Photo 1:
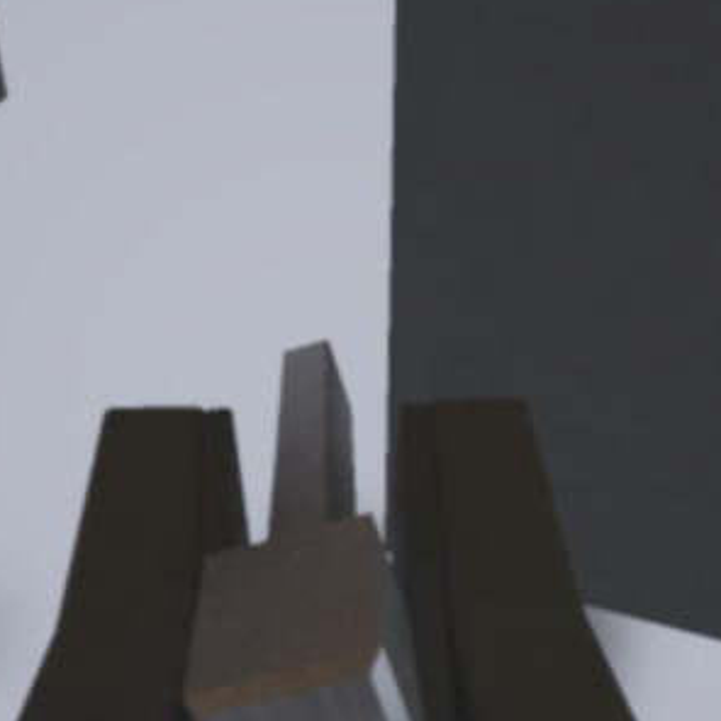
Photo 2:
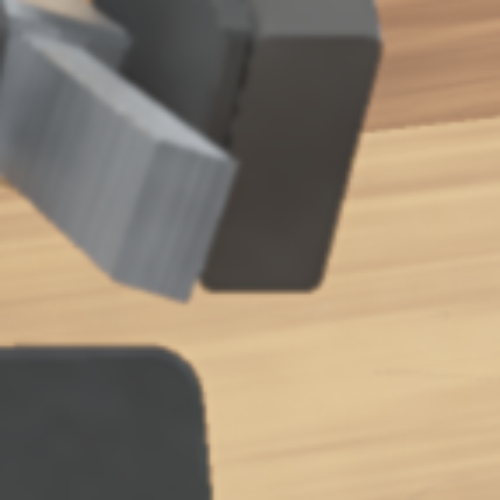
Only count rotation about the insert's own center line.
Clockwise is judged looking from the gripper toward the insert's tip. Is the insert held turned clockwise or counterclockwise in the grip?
Counterclockwise
